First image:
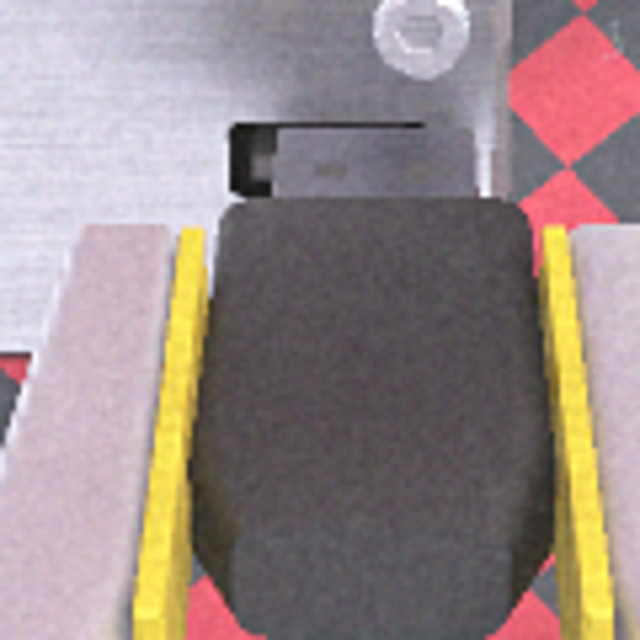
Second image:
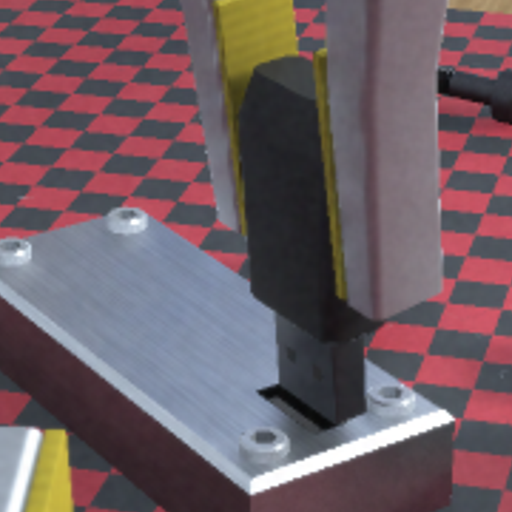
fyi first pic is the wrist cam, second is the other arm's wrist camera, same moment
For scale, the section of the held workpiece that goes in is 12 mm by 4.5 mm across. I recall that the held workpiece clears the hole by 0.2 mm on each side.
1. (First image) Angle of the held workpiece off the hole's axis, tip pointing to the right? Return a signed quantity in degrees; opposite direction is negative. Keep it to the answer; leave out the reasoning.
0
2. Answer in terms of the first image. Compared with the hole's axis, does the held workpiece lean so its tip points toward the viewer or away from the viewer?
Toward
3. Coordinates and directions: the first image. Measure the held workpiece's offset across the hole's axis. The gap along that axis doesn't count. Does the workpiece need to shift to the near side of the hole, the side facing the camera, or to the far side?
far
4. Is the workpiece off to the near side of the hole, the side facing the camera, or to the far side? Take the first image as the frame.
near
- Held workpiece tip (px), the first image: [376, 158]
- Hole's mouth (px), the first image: [328, 159]
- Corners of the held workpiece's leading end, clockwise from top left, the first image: [277, 125], [475, 126], [473, 191], [279, 190]
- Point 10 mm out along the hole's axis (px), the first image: [325, 232]
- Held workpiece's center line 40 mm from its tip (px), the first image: [371, 573]
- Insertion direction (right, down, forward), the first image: [0.00, -0.38, 0.92]
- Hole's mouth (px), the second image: [300, 406]
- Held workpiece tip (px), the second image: [322, 399]
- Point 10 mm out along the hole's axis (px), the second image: [301, 332]
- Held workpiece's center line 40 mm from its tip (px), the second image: [305, 83]
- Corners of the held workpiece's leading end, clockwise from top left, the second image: [278, 385], [309, 372], [368, 413], [336, 427]
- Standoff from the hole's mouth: 2.1 mm
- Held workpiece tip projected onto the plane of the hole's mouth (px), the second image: [322, 414]
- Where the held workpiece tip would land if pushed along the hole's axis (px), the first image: [376, 144]
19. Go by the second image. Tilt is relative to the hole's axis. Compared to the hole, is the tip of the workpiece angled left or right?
Right.
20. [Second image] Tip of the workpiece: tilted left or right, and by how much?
Right by 3°
